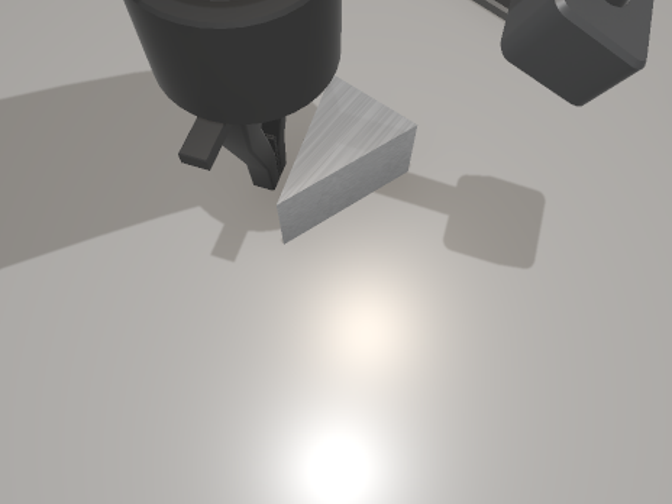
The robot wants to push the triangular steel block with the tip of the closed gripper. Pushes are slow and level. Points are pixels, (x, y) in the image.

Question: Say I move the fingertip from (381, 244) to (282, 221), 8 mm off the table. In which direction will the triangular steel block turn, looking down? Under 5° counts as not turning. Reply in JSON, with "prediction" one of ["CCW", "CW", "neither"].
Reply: {"prediction": "CW"}
